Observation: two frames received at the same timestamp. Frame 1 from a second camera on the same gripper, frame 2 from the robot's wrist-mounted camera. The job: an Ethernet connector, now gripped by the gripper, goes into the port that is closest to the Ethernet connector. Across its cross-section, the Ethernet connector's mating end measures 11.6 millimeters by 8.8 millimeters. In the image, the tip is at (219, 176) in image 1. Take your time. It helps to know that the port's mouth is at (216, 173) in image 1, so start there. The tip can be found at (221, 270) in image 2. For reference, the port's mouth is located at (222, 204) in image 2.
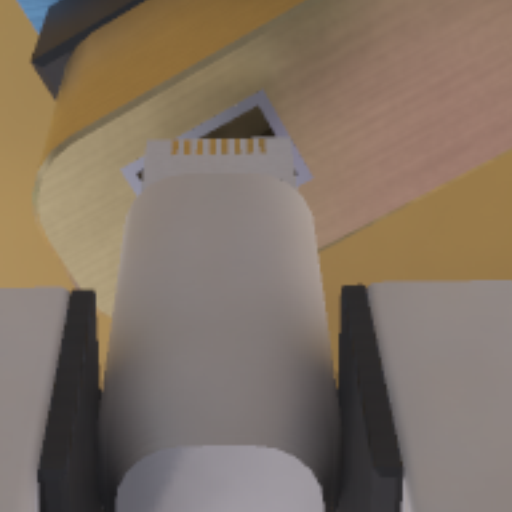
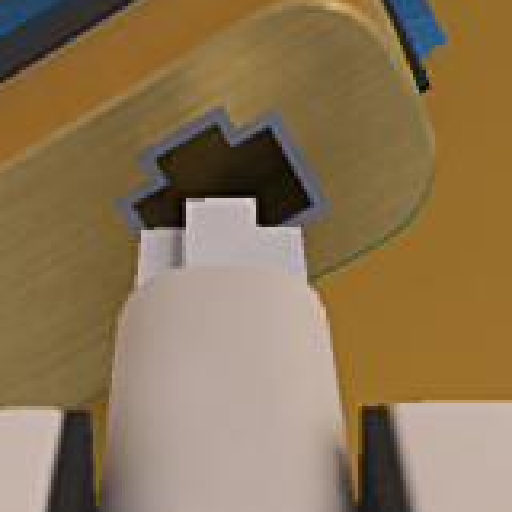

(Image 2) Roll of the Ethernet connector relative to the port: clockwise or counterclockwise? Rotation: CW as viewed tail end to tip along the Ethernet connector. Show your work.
Across its tip, its midline runs from (143, 271) to (299, 268)
Matched to the port, that would run from (154, 307) to (289, 231)
So it's rolled about 29° clockwise
Answer: clockwise
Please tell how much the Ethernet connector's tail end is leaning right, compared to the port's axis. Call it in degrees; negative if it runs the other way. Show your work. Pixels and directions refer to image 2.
Tip at (221, 270)
30 mm back along its center line: (224, 449)
If it were straight, that would be at (222, 448)
The difference has a component of 2.5 px right
At about 16.95 px/mm, that's 2.5 / 16.95 = 0.1 mm
Its tail end leans asin(0.1 / 30) = 0° that way
Answer: 0
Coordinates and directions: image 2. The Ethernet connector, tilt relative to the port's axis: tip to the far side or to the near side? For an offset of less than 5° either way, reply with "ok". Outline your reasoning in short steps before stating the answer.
If it were straight, the Ethernet connector would be seen about 20° from end-on
It's seen about 20° from end-on
Its tail end leans 20 - 20 = 0°
Answer: ok
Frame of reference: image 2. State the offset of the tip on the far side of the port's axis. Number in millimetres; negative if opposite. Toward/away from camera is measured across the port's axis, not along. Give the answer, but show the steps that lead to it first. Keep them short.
Image 2: tip at (221, 270), port at (222, 204)
Image 1: tip at (219, 176), port at (216, 173)
Let g be the gap along the axis, d the offset away from image 2's camera, and s the offset to the right in image 2
s ≈ -0.2 mm
In image 2 it looks 4.7 mm out along the axis: 0.31 g + 0.95 d = 4.7
In image 1 it looks 0.2 mm out along the axis: 0.35 g - 0.94 d = 0.2
Solving: g = 7.4 mm, d = 2.5 mm
Answer: 2.5
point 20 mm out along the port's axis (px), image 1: (217, 267)
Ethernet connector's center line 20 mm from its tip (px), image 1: (219, 276)
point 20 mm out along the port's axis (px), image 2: (223, 299)
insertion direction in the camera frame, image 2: [0.03, -0.51, 0.86]
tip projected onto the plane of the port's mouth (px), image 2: (220, 236)
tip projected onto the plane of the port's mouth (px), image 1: (218, 145)
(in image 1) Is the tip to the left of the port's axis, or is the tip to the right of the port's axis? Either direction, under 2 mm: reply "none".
none
